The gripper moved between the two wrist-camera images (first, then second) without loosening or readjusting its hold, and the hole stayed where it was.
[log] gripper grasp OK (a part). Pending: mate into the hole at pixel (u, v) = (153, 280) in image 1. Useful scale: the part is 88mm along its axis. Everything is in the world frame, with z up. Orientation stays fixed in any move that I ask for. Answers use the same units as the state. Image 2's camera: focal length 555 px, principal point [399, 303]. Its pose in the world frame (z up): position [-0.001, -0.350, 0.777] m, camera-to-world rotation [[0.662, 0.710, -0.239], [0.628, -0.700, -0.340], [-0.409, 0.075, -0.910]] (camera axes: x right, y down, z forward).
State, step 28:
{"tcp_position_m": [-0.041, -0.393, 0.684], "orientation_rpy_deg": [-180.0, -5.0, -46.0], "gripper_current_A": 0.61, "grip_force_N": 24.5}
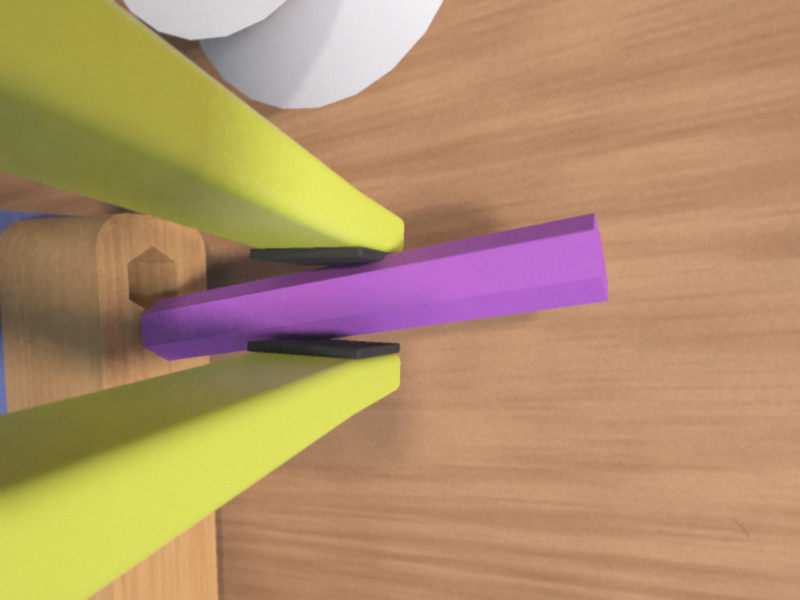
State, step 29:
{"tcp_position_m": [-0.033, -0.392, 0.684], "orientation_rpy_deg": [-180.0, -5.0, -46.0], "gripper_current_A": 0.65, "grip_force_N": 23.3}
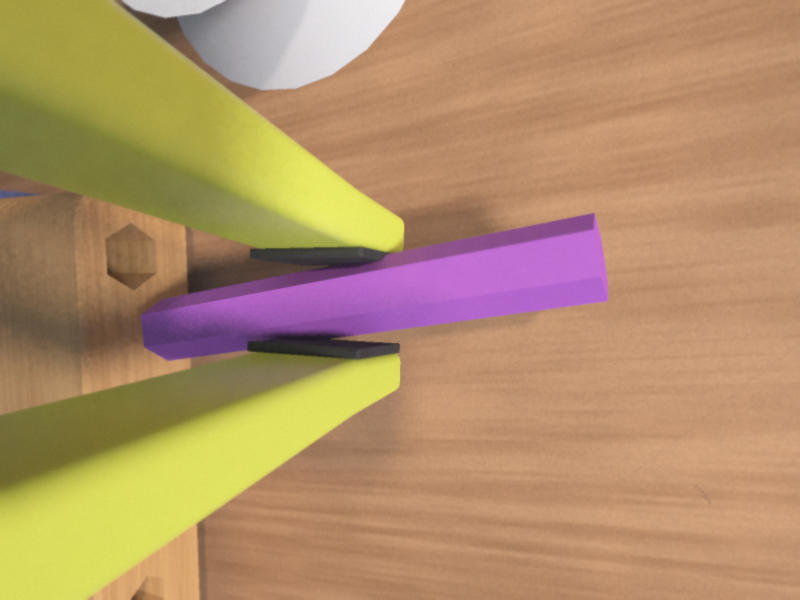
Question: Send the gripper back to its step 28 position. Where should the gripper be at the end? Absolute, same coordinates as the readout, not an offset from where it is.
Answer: [-0.041, -0.393, 0.684]
